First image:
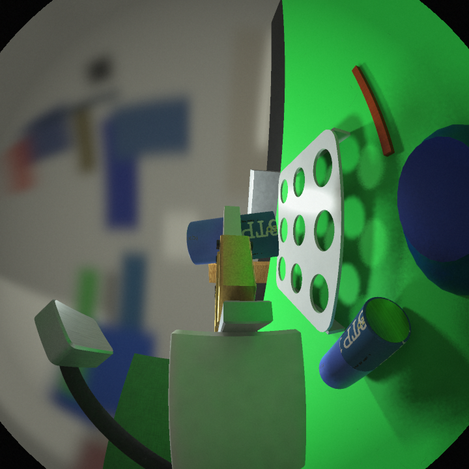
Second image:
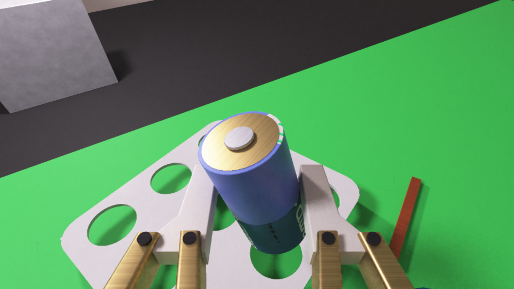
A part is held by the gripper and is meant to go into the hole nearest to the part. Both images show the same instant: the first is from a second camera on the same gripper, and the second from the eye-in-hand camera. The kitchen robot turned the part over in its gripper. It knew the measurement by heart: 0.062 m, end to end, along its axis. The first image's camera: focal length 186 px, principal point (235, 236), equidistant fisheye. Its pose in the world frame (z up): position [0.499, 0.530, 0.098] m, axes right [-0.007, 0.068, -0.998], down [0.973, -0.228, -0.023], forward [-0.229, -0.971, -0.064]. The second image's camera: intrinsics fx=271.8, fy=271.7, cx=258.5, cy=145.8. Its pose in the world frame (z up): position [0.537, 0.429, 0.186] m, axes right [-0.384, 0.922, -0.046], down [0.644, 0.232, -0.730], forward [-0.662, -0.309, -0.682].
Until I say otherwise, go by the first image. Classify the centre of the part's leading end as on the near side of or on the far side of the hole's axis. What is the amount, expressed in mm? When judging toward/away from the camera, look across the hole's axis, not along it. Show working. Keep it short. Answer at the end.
The first image: tip at (275, 233), hole at (323, 230)
The second image: tip at (276, 223), hole at (276, 251)
Let g be the gap along the axis, d the offset away from the first image's camera, and s the offset downward in the first image
s ≈ 3.5 mm
In the first image it looks 34.2 mm out along the axis: 0.86 g + 0.51 d - 0.01 s = 34.2
In the second image it looks 0.4 mm across the axis (right is positive): -0.81 d - 0.58 s = 0.4
Solving: g = 41.6 mm, d = -3.0 mm
Final answer: 3.0 mm to the near side

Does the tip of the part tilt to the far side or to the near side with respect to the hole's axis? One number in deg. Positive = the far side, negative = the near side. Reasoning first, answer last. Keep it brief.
If it were straight, the part would be seen about 74° from end-on
It's seen about 84° from end-on
Its rear end leans 84 - 74 = 10° to the far side, so its tip points to the near side
Final answer: -10

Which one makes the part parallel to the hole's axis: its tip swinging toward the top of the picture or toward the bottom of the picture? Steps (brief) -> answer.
Tip at (275, 233)
50 mm back along its center line: (208, 241)
If it were straight, that would be at (205, 231)
The difference has a component of 10.1 px toward the bottom of the picture
At about 1.38 px/mm, that's 10.1 / 1.38 = 7.3 mm
Its rear end leans asin(7.3 / 50) = 8° that way, so its tip points toward the top of the picture
Final answer: down
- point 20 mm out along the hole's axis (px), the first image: (301, 229)
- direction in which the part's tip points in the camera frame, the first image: [0.99, -0.12, -0.11]
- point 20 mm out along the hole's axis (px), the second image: (276, 236)
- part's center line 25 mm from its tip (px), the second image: (264, 195)
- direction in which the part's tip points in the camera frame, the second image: [0.27, 0.70, 0.67]
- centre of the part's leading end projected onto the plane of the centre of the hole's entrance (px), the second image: (276, 259)
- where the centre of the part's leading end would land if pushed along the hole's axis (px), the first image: (325, 235)

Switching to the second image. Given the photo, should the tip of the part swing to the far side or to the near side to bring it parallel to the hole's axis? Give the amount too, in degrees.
1° to the near side

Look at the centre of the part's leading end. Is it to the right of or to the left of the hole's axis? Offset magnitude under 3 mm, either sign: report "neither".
neither
